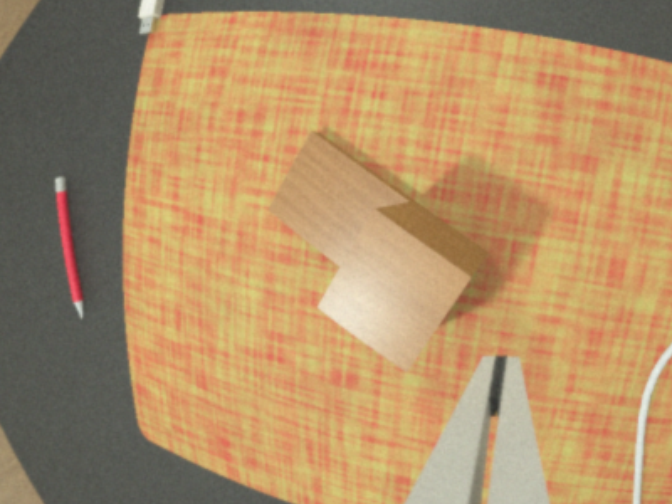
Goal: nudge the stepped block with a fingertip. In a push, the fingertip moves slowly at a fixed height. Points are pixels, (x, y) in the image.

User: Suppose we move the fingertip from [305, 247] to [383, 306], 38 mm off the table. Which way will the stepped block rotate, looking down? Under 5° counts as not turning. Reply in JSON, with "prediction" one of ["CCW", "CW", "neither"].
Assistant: {"prediction": "CCW"}

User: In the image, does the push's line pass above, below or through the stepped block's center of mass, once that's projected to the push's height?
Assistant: Below it

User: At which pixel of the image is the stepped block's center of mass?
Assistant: [394, 262]
